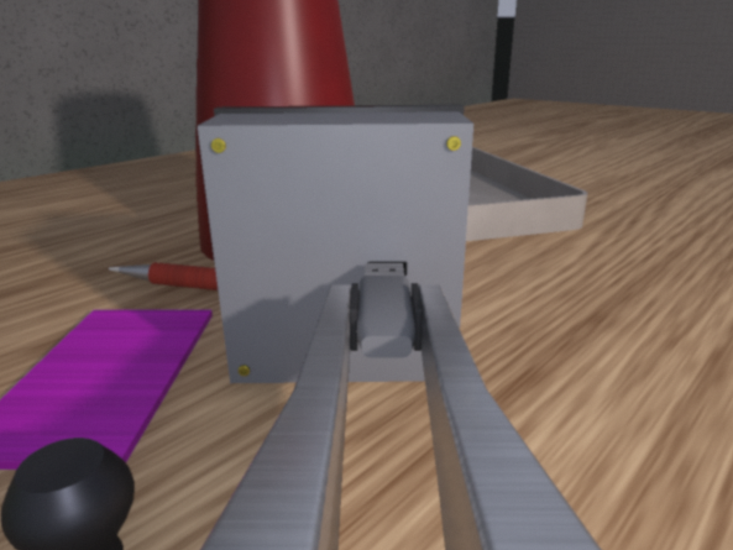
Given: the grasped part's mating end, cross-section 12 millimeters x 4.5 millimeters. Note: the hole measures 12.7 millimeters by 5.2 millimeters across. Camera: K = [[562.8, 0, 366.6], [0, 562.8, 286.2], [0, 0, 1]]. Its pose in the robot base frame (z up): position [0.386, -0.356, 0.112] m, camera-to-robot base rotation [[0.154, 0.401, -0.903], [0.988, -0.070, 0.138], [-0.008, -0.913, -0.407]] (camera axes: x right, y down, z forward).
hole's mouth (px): (387, 269)
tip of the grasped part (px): (383, 269)
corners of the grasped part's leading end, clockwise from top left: (364, 263), (402, 263), (402, 276), (364, 276)
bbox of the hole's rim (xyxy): [367, 261, 407, 276]
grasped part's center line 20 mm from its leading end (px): (384, 297)
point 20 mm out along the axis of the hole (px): (390, 295)
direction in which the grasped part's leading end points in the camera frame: [0.01, -0.42, 0.91]
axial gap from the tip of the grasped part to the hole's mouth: 2.6 mm
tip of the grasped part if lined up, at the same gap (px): (387, 272)
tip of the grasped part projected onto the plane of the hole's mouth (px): (383, 266)
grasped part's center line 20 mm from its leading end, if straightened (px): (386, 296)

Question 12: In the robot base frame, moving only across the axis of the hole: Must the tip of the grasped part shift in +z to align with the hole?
no

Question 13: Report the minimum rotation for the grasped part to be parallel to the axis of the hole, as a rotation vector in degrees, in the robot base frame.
[0, -1, 1]

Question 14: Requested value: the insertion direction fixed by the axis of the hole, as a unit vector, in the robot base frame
[-0.99, 0.15, 0.00]
